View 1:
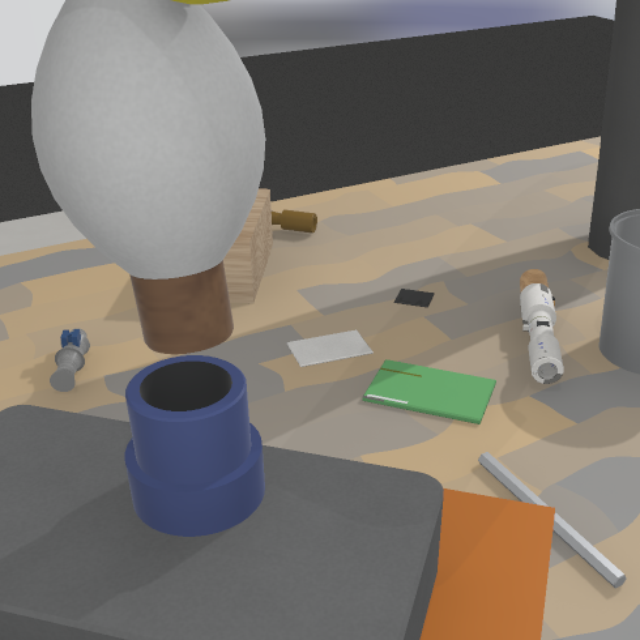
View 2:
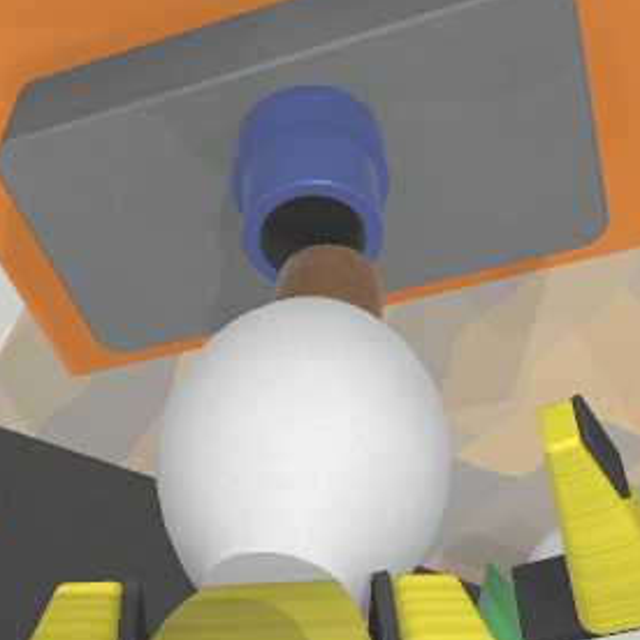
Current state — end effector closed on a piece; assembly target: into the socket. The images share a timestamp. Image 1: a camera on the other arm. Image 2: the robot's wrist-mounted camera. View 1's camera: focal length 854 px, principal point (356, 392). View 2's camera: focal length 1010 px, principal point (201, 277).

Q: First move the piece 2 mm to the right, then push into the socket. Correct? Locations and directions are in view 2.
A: No. That move goes the wrong way. Tilt the piece's back end 8° to the right and 4° away from the viewer, pivoting on its tip. Shift the piece 2 mm to the left. Then guide it straight in.
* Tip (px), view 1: (190, 336)
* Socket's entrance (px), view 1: (186, 385)
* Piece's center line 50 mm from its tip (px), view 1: (128, 11)
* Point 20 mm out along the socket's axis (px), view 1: (173, 282)
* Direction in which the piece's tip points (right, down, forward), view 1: [0.09, 0.89, 0.45]
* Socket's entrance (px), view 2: (312, 239)
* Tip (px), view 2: (331, 285)
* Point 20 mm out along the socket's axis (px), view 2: (316, 330)
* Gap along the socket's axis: 11 mm
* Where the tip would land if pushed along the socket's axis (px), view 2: (328, 239)
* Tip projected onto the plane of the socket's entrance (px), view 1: (196, 389)
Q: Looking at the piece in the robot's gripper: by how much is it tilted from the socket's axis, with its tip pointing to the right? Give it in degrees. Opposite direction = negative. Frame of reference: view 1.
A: 4
